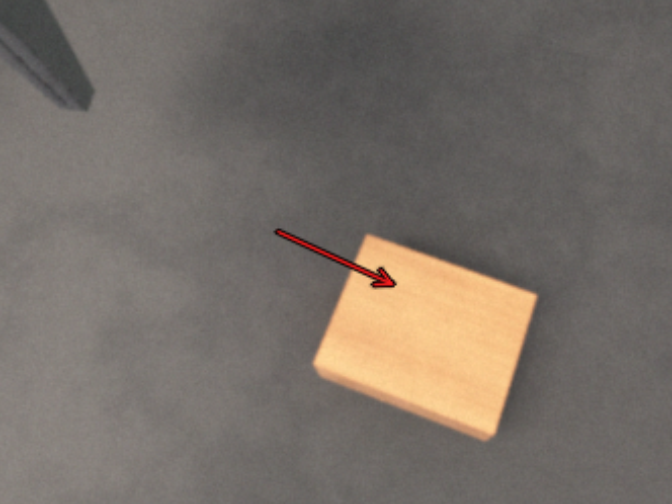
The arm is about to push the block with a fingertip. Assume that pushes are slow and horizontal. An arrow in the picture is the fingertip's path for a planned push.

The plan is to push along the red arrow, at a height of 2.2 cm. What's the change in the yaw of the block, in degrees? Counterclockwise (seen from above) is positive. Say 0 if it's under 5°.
-9
